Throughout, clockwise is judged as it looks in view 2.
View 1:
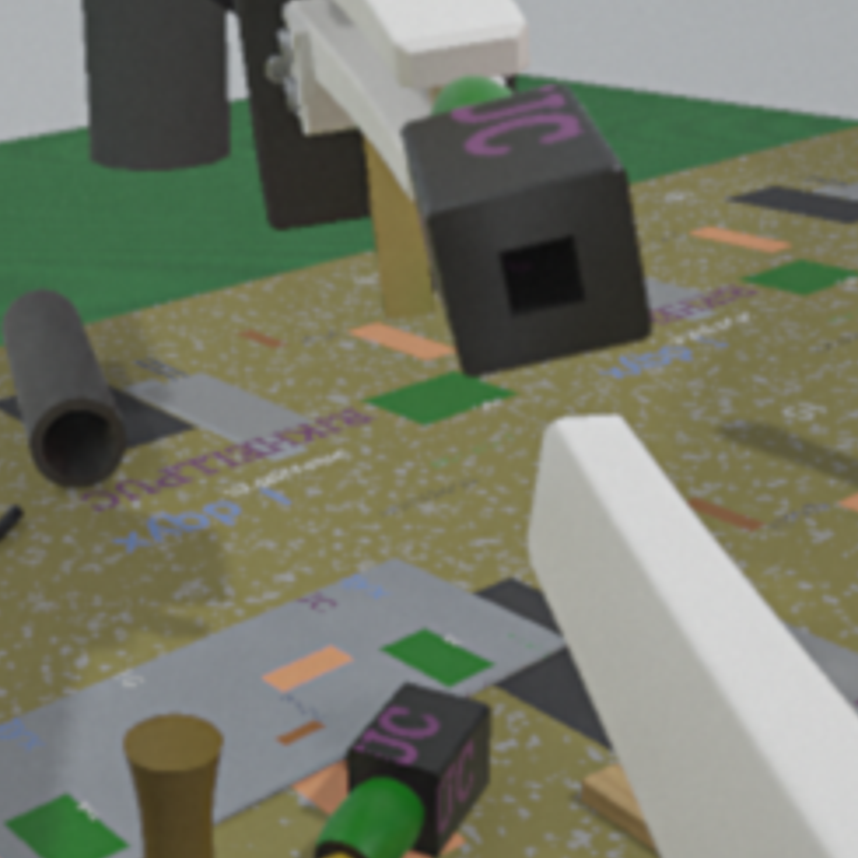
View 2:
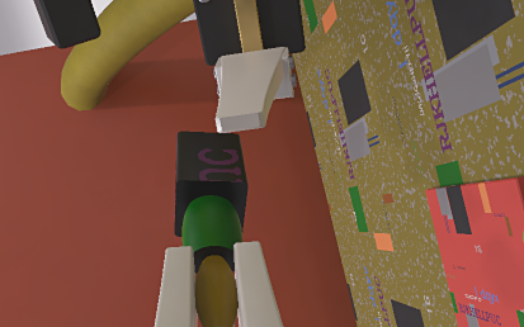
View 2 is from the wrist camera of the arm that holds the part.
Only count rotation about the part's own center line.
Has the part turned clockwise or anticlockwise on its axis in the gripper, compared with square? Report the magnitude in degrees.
clockwise, 6 degrees
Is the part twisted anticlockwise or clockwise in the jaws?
clockwise
